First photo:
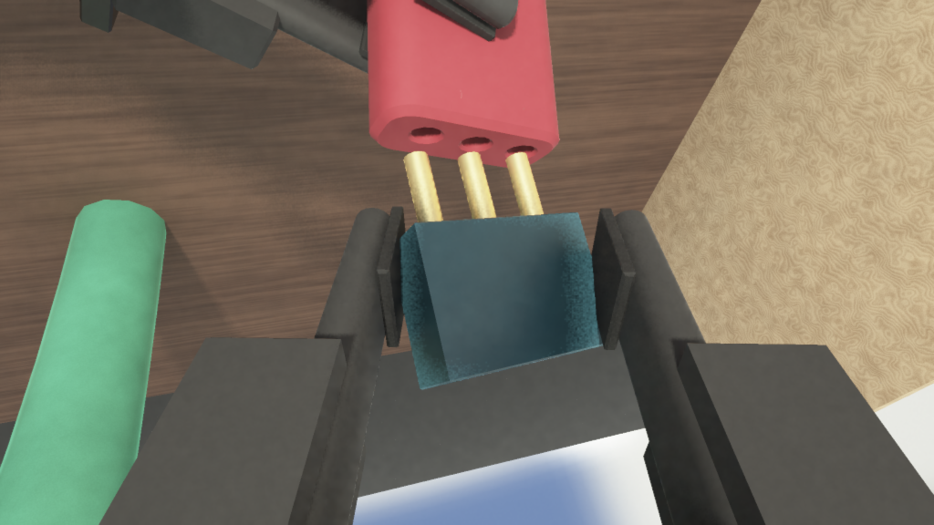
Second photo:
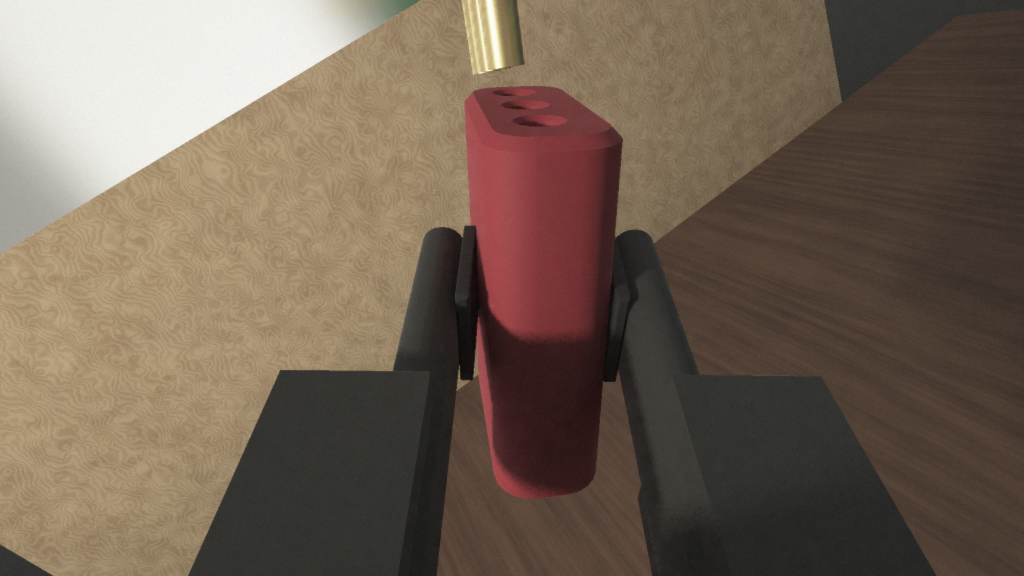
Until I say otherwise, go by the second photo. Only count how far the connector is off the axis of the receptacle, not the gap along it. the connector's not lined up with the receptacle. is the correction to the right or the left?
to the right
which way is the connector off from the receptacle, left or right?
left
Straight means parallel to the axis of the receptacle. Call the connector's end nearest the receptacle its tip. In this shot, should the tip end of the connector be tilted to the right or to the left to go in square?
It should be tilted to the left.
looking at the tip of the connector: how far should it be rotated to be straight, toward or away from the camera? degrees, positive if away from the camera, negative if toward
+8°
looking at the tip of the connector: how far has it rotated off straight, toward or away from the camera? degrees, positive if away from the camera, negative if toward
-8°
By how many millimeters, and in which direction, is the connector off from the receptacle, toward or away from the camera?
6 mm toward the camera
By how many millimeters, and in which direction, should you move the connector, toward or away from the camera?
6 mm away from the camera
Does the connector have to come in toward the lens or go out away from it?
out
